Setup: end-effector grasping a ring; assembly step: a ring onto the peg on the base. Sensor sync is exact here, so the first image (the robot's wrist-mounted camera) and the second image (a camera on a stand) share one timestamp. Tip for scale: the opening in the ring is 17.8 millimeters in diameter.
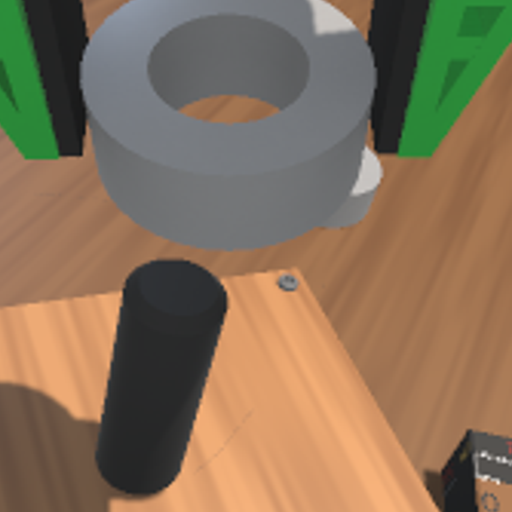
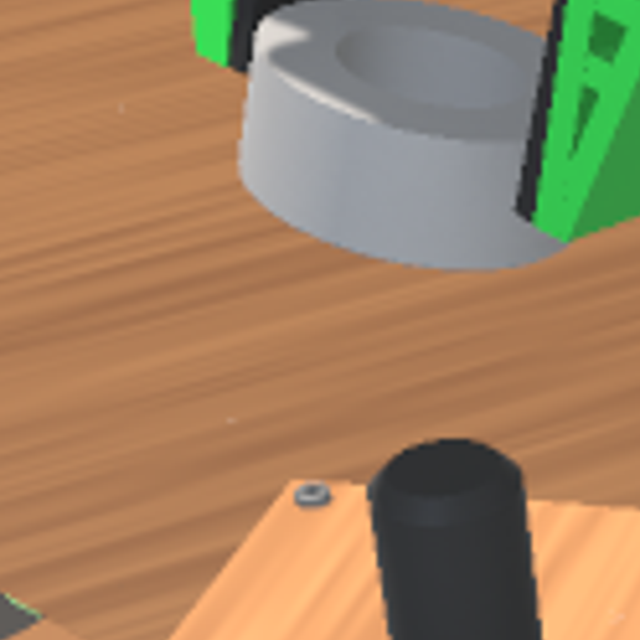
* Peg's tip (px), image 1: (178, 286)
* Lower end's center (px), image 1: (229, 146)
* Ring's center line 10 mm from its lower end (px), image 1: (229, 83)
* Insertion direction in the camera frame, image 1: [-0.23, 0.72, 0.65]
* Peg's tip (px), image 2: (442, 467)
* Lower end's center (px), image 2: (411, 192)
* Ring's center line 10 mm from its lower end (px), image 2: (428, 93)
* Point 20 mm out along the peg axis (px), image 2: (417, 282)
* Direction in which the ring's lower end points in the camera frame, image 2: [-0.22, 0.82, 0.53]
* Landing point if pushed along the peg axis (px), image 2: (446, 450)
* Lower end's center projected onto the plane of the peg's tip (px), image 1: (191, 301)
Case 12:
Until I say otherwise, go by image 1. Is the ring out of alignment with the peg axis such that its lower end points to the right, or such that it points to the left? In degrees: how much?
10° right
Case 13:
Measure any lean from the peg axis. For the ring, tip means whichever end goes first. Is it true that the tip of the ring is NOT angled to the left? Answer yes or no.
yes
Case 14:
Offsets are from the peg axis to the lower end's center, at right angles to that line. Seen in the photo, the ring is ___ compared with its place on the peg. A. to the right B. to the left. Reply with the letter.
A
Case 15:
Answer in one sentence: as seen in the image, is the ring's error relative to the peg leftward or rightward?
Its error is rightward.
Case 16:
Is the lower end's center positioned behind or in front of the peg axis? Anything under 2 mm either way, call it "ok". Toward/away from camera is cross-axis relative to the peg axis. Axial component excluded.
In front
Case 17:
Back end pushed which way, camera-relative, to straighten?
Away from the camera.
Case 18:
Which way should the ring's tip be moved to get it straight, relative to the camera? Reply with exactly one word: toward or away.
toward
